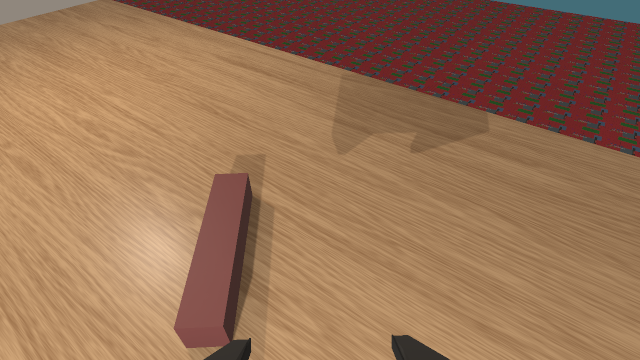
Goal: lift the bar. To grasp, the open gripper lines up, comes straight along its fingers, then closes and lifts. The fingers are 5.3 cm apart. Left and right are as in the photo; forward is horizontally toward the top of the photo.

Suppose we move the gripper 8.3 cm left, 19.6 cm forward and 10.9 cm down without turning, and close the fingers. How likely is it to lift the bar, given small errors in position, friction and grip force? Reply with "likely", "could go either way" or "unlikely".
likely

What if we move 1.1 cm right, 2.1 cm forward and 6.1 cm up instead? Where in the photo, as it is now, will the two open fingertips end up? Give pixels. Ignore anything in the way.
[268, 188] and [442, 184]

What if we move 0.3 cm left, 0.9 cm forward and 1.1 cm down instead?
[250, 334] and [377, 330]

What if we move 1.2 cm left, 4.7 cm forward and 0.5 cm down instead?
[242, 249] and [350, 246]

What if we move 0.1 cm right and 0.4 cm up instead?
[252, 340] and [395, 337]
